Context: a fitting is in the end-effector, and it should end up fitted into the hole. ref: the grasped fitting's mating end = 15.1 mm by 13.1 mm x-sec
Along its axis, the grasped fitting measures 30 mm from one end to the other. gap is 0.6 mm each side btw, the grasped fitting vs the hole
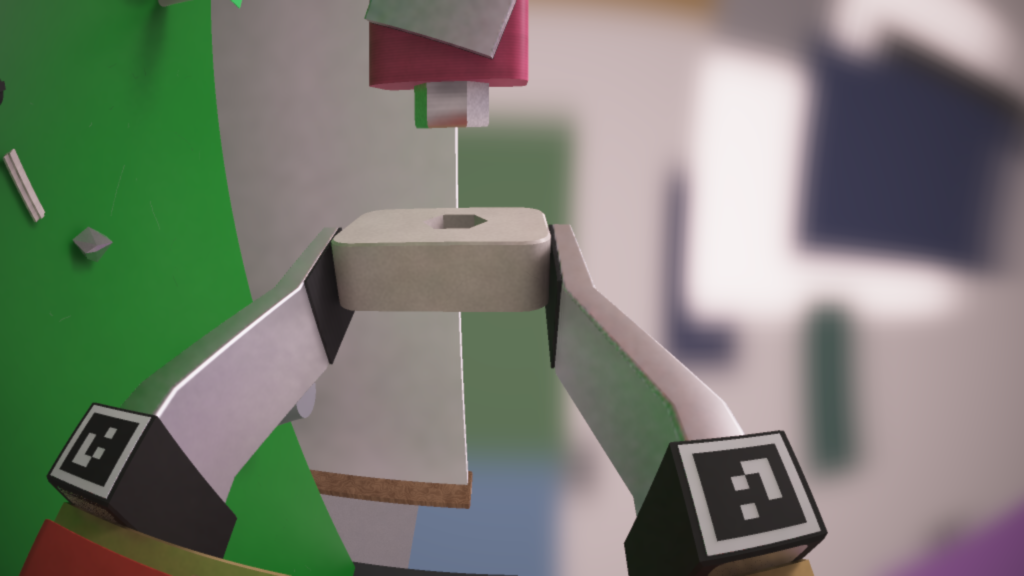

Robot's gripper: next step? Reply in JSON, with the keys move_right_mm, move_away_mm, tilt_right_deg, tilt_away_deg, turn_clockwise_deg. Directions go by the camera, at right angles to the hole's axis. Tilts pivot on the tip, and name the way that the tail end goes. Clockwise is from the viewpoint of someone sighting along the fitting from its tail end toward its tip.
{"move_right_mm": 0.2, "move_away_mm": 16.4, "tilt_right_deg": 0, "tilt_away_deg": -2, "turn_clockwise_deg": 0}
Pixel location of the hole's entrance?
(455, 221)
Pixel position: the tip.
(451, 127)
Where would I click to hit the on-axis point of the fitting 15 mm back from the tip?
(451, 54)
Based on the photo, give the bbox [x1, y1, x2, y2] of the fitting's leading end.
[418, 126, 485, 128]
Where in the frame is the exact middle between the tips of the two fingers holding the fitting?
(440, 46)
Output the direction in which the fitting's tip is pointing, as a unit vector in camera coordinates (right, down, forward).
[0.00, 0.93, 0.36]
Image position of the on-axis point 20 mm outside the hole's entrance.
(452, 140)
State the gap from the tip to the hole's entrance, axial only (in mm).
23.8 mm
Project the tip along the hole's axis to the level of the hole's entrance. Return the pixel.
(455, 239)
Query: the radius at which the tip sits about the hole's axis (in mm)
16.4 mm
